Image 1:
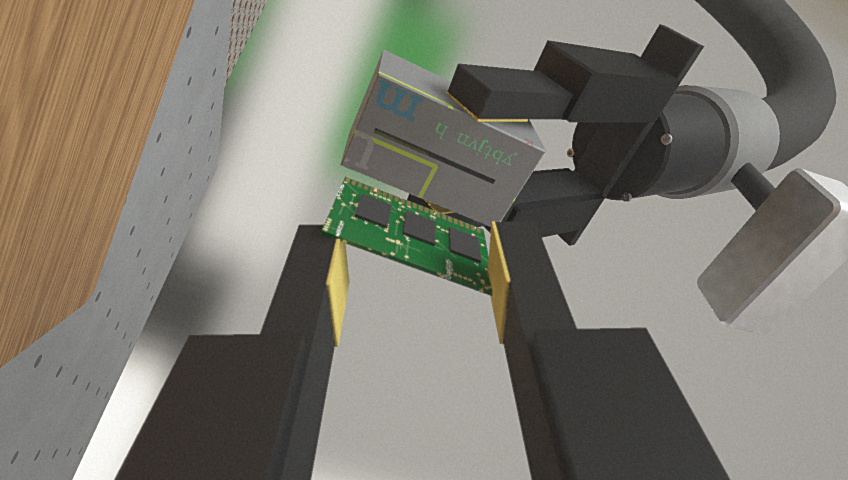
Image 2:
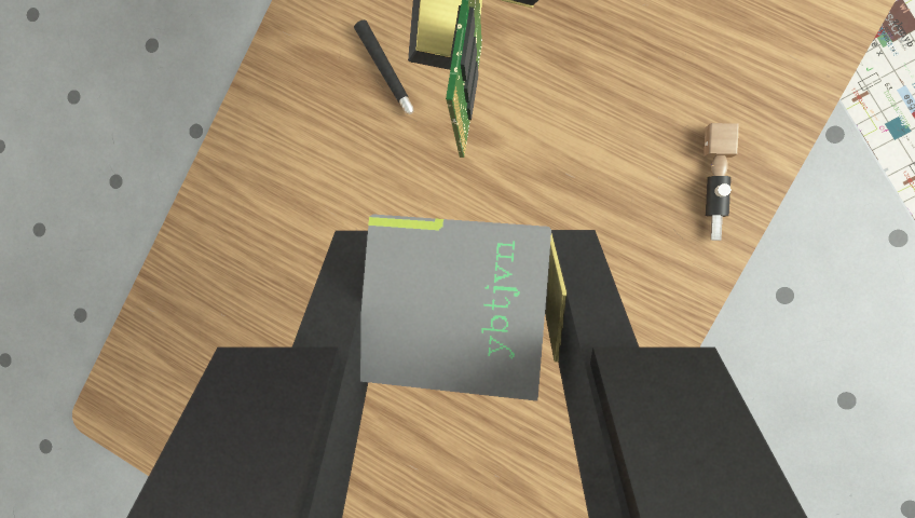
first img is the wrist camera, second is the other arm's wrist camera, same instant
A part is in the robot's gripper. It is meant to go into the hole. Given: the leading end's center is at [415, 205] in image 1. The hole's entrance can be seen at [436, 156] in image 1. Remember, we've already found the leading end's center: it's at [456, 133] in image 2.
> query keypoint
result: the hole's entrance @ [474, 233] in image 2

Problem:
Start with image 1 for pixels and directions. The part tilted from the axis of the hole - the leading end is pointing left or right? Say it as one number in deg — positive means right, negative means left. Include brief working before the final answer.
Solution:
Leading end at [415, 205]
30 mm back along its center line: [411, 251]
If it were straight, that would be at [415, 259]
The difference has a component of 3.9 px left
At about 3.75 px/mm, that's 3.9 / 3.75 = 1.0 mm
Its back end leans asin(1.0 / 30) = 2° that way, so its leading end points right
Final answer: 2

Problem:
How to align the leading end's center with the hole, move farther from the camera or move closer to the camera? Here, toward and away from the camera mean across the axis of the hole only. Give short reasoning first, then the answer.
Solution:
Image 1: leading end at [415, 205], hole at [436, 156]
Image 2: leading end at [456, 133], hole at [474, 233]
Let g be the gap along the axis, d the offset away from image 1's camera, and s the offset to the right in image 1
s ≈ -7.9 mm
In image 1 it looks 14.5 mm out along the axis: 0.4 g + 0.91 d + 0.05 s = 14.5
In image 2 it looks 26.4 mm out along the axis: 1.0 g + 0.03 d + 0.07 s = 26.4
Solving: g = 26.8 mm, d = 4.6 mm
Final answer: closer

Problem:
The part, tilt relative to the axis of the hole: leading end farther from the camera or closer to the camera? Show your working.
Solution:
If it were straight, the part would be seen about 29° from end-on
It's seen about 24° from end-on
Its back end leans 29 - 24 = 5° closer to the camera, so its leading end points farther from the camera
Final answer: farther

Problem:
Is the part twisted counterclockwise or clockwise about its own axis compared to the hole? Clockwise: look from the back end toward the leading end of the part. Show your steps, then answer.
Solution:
Across its leading end, its midline runs from [345, 179] to [481, 230]
Matched to the hole, that would run from [347, 175] to [479, 233]
So it's rolled about 3° counterclockwise
Final answer: counterclockwise

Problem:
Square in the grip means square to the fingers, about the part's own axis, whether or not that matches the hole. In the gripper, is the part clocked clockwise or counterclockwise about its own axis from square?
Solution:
clockwise
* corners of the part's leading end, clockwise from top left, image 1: [346, 176], [482, 228], [480, 232], [344, 181]
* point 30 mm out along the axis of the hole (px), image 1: [440, 196]
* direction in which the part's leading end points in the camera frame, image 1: [0.02, -0.47, 0.88]
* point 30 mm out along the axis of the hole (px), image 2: [483, 117]
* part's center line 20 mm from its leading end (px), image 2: [467, 61]
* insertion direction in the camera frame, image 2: [-0.08, 1.00, -0.02]
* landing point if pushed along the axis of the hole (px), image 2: [448, 232]
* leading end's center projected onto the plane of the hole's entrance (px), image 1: [414, 169]
